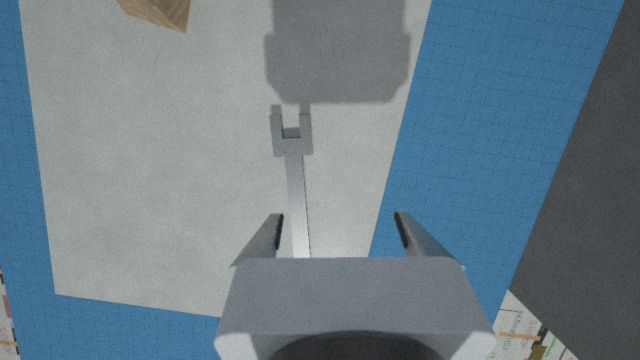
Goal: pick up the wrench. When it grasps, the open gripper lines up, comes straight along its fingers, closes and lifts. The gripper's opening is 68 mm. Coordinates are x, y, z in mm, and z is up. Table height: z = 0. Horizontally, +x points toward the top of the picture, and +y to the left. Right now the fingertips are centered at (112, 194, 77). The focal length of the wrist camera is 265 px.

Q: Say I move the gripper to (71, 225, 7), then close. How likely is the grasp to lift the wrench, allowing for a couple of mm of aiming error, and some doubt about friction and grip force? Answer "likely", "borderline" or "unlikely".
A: borderline

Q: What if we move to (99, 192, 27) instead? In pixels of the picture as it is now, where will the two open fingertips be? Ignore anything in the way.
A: (294, 205) and (378, 205)

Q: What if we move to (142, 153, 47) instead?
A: (347, 158) and (445, 156)

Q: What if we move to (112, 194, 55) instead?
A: (287, 202) and (385, 201)

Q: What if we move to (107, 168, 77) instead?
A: (325, 222) and (435, 221)
